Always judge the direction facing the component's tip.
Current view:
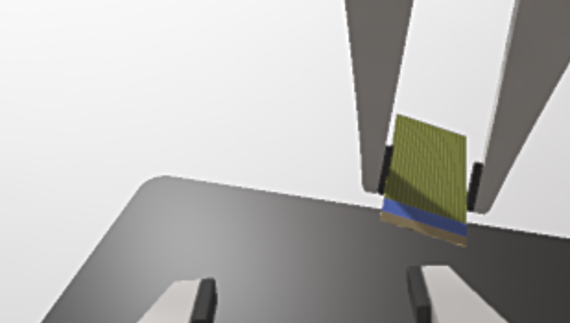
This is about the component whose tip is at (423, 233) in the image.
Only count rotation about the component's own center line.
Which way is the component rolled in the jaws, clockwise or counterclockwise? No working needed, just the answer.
clockwise
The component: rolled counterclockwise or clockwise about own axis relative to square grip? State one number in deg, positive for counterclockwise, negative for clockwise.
-8
